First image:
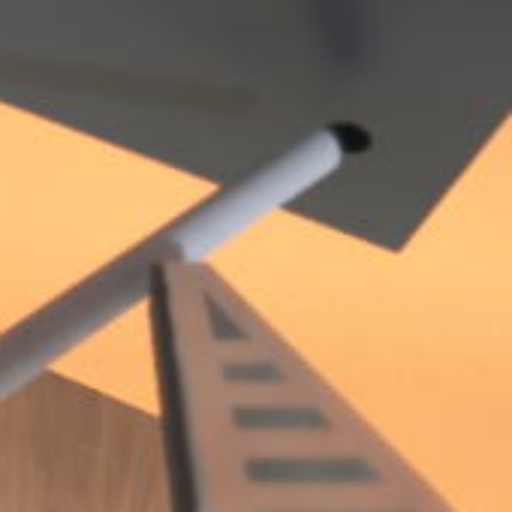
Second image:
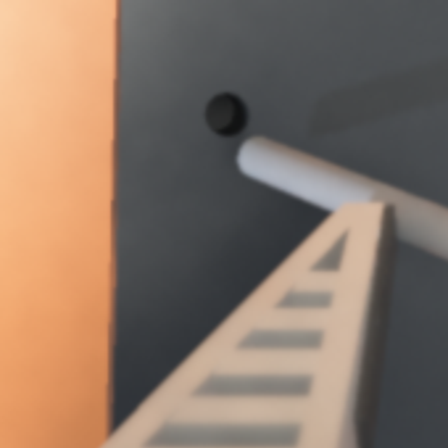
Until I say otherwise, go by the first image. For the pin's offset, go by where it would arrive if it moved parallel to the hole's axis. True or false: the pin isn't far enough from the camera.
True
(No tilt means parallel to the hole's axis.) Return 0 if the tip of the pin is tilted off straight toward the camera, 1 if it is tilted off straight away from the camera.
1
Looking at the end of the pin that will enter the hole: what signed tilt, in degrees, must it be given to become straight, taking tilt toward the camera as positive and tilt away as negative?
13.4°
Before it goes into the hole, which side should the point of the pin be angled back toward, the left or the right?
It should be angled back toward the left.
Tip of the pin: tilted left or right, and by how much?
Right by 27.1°
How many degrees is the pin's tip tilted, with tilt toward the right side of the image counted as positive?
27.1°
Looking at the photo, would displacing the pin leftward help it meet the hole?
No
